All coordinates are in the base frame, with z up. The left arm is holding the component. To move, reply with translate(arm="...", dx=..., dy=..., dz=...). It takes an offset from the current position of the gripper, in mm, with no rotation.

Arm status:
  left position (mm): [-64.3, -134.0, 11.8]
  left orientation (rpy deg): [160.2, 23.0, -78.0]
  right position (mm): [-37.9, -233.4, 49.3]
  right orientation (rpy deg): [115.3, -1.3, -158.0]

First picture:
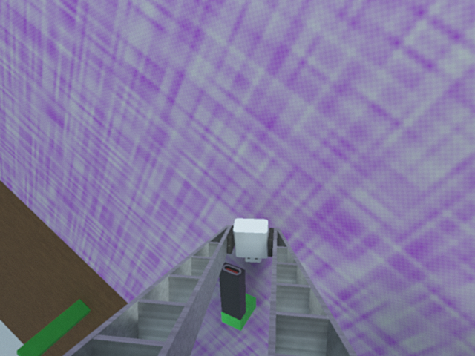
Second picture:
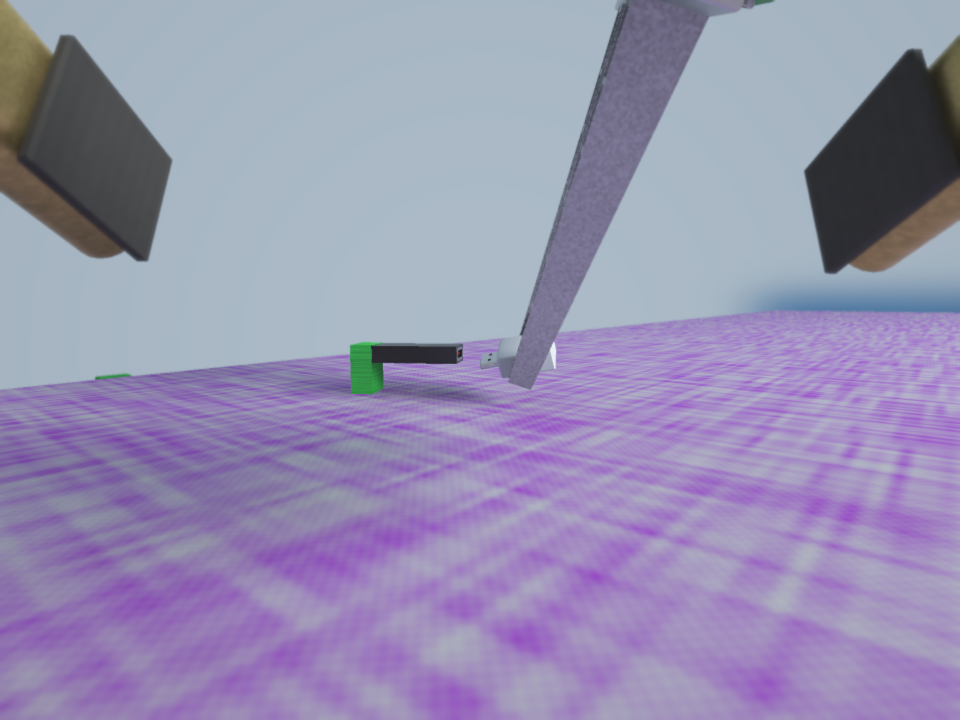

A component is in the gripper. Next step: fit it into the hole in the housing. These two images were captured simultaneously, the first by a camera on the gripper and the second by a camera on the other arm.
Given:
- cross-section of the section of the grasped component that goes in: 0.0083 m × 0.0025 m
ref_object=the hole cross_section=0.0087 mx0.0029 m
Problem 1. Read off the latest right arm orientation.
[115.3, -1.3, -158.0]
